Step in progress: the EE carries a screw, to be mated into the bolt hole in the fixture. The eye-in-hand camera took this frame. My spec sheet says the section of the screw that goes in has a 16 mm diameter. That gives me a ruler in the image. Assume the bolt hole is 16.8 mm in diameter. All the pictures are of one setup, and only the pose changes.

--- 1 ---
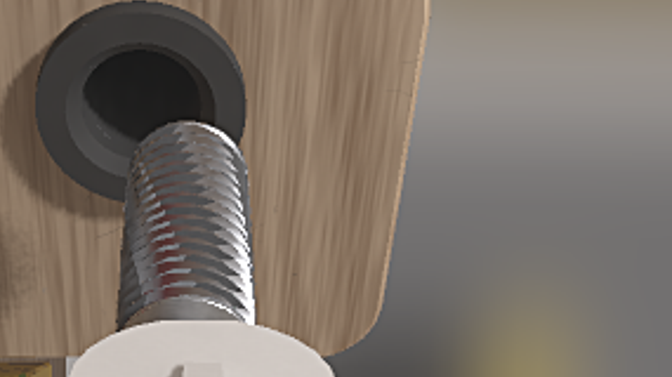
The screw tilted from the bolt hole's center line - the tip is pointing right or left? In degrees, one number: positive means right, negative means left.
0
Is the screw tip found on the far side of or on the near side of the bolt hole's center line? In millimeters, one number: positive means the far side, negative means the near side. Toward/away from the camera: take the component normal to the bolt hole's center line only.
0
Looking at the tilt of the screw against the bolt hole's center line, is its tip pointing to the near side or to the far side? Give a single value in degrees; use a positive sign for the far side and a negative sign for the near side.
+5
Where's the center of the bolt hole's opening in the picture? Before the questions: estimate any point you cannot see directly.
[140, 114]

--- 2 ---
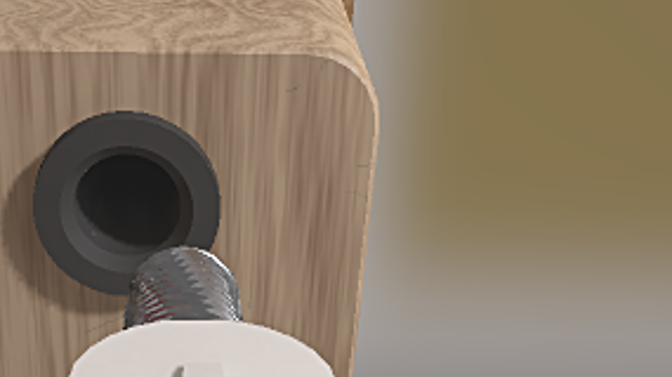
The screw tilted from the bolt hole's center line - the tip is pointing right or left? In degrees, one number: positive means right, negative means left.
0
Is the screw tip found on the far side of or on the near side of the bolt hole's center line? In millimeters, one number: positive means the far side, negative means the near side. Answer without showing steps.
+1
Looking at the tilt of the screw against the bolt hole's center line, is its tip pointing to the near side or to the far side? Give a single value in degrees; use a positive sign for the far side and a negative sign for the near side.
+7
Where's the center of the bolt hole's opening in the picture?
[126, 211]

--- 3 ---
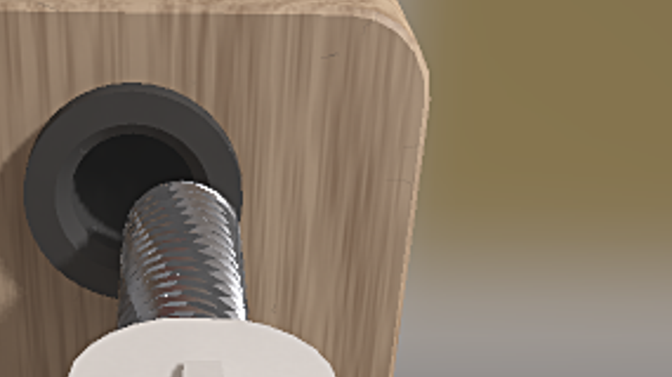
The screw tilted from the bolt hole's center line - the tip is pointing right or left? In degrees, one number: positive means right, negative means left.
0
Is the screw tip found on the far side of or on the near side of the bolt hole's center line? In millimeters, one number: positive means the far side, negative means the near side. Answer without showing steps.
+4
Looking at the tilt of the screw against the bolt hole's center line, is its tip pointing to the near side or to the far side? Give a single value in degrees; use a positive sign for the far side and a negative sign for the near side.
0
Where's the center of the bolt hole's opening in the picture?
[133, 201]

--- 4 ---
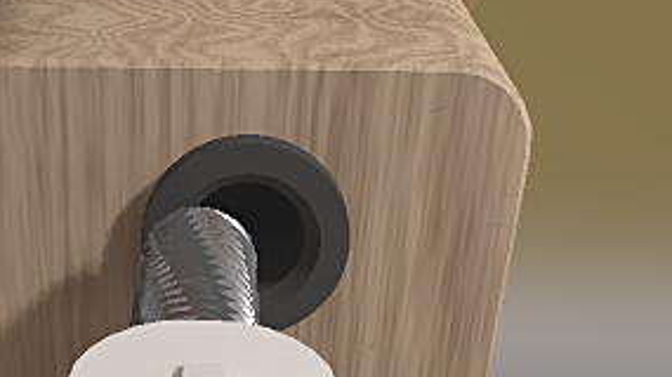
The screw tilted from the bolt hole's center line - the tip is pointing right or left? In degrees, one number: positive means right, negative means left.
+2
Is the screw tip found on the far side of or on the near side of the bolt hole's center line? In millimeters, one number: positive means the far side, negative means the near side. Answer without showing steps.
-1
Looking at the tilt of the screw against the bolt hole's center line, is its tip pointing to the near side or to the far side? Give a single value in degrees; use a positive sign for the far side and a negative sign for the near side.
+3
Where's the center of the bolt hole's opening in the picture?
[245, 245]

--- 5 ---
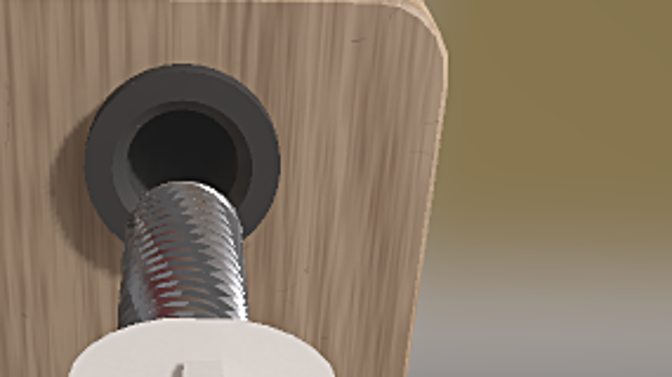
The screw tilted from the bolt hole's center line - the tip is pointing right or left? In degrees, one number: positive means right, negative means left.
0
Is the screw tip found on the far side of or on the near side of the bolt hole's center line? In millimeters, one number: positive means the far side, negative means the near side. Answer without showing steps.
0
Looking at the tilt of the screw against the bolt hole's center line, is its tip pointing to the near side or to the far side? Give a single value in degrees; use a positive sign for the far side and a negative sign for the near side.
0
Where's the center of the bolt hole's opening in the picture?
[182, 170]

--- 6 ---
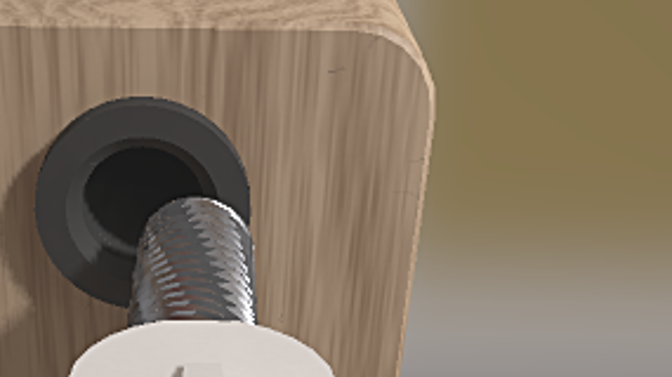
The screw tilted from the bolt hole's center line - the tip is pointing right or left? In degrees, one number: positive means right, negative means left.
+2
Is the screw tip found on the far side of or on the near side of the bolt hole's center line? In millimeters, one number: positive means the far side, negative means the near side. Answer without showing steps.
+4
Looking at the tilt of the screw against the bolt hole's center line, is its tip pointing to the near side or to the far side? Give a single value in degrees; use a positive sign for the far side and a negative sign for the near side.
+2
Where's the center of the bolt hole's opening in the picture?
[142, 212]
